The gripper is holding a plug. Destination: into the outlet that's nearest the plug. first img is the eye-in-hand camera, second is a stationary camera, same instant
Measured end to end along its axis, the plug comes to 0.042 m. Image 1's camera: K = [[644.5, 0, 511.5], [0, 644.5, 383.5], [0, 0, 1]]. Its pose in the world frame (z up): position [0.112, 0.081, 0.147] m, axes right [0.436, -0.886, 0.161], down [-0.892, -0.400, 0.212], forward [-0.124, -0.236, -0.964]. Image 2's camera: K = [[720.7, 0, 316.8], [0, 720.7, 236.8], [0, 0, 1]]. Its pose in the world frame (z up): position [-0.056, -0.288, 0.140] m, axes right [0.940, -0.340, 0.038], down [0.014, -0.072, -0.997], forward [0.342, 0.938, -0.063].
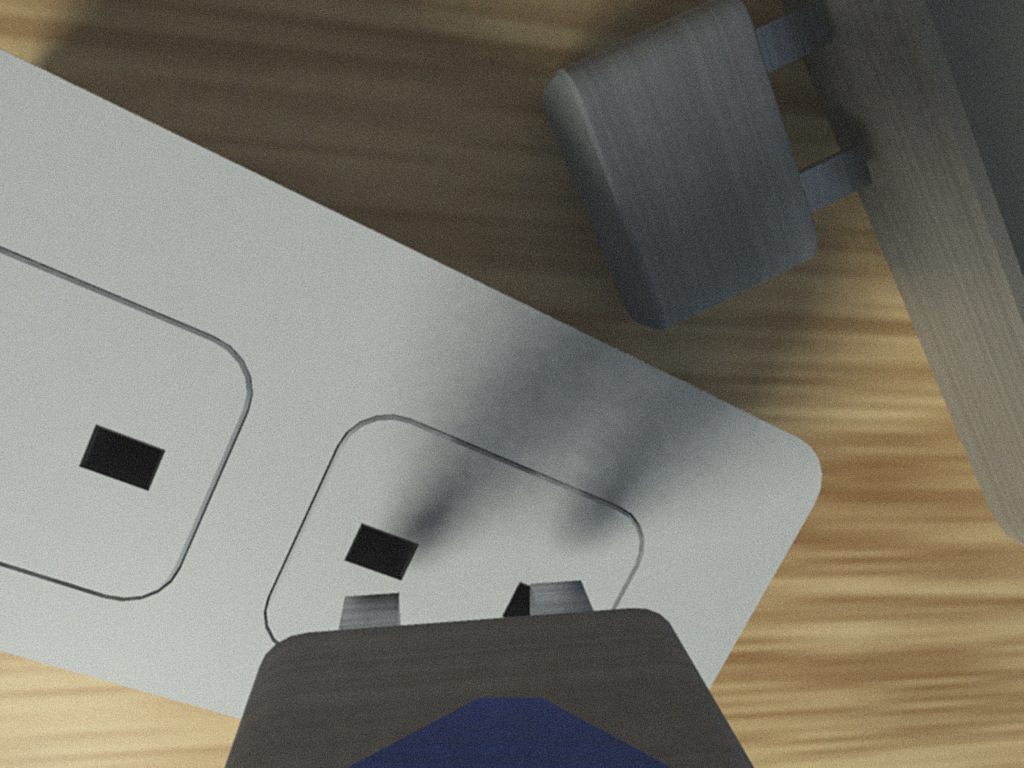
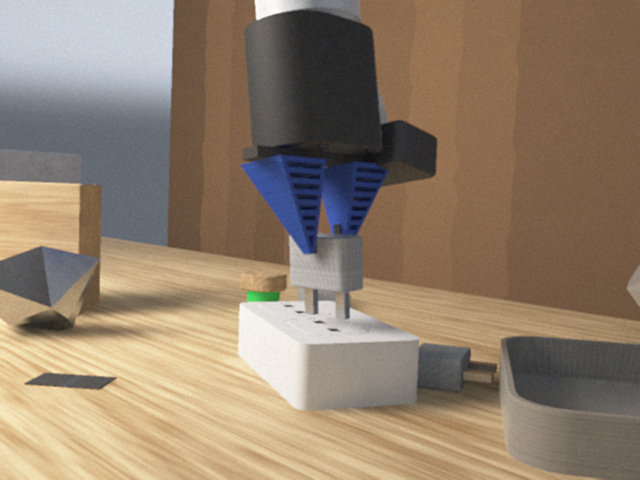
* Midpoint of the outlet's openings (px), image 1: (461, 581)
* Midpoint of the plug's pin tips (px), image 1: (465, 600)
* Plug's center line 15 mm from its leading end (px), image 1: (475, 689)
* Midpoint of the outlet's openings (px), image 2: (326, 325)
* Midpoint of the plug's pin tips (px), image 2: (327, 316)
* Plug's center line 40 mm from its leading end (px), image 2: (325, 239)
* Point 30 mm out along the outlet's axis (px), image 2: (328, 268)
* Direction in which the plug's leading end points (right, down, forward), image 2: [0.03, 1.00, 0.09]
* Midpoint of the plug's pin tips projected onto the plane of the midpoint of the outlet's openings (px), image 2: (326, 325)
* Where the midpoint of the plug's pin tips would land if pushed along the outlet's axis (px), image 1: (462, 579)

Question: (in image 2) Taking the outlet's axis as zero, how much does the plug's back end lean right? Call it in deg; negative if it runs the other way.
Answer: -4

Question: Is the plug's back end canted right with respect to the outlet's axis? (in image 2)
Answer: No

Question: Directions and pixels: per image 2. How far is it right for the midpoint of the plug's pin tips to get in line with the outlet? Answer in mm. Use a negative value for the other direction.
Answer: 0

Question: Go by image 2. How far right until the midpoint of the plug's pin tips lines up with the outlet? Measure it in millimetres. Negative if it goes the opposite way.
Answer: 0

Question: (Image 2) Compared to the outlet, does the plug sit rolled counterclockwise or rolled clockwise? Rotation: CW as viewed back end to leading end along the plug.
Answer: Counterclockwise

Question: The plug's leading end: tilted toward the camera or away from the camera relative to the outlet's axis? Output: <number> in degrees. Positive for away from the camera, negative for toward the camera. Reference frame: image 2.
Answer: 2

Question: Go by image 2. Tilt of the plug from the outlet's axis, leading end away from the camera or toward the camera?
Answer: Away

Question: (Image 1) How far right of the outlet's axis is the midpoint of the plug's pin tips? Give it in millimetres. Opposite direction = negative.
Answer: 0

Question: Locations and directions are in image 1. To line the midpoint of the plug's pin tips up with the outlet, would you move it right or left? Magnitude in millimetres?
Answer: 0 mm
